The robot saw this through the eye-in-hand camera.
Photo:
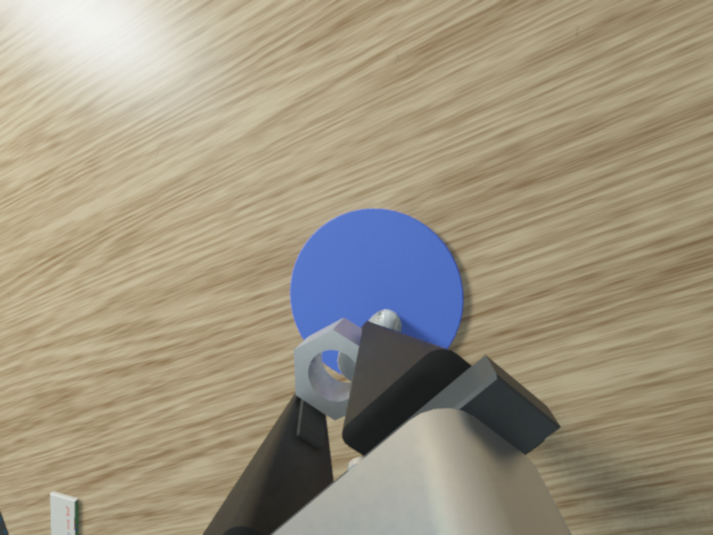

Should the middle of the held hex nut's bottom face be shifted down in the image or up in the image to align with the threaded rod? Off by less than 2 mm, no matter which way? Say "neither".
down
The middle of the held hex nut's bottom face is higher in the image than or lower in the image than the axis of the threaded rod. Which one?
higher
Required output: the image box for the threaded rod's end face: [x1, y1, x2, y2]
[338, 342, 377, 382]
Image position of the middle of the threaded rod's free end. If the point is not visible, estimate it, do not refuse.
[357, 362]
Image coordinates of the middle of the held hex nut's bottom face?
[345, 359]
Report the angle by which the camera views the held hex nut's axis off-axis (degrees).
27 deg
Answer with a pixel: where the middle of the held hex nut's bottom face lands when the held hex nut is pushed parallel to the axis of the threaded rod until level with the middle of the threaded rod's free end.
[349, 354]
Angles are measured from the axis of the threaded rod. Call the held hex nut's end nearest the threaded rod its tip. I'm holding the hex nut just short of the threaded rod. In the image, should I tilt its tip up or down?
Down
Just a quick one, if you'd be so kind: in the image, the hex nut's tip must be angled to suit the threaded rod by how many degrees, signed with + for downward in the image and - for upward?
+4°
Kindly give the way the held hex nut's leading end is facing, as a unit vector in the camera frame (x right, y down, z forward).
[0.24, -0.15, 0.96]
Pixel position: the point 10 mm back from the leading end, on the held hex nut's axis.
[336, 371]
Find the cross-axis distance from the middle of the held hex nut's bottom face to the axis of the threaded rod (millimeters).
4.2 mm
